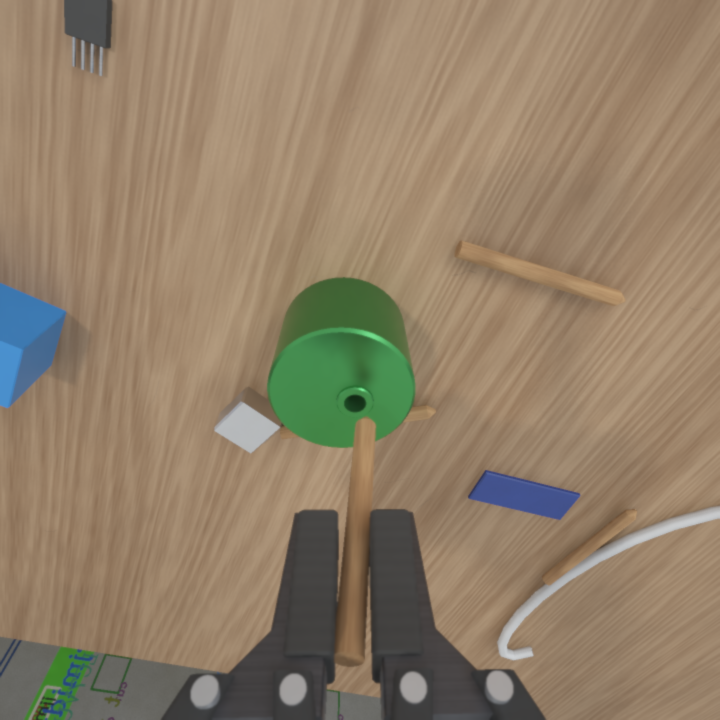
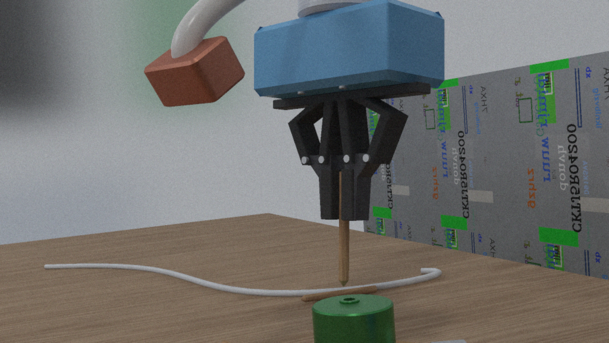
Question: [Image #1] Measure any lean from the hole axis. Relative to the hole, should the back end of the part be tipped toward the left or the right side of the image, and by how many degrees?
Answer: Toward the right side, 4 degrees
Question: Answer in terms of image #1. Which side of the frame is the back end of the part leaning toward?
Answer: Left
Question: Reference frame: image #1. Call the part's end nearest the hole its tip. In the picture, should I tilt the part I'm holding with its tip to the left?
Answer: Yes
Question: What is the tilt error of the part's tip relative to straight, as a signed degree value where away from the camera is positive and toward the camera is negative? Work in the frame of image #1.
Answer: -2°
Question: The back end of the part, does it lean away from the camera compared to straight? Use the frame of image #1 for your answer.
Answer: Yes
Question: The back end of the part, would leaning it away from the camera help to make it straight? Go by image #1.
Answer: No
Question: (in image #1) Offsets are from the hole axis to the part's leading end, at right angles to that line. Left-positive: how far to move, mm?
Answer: 3.6 mm
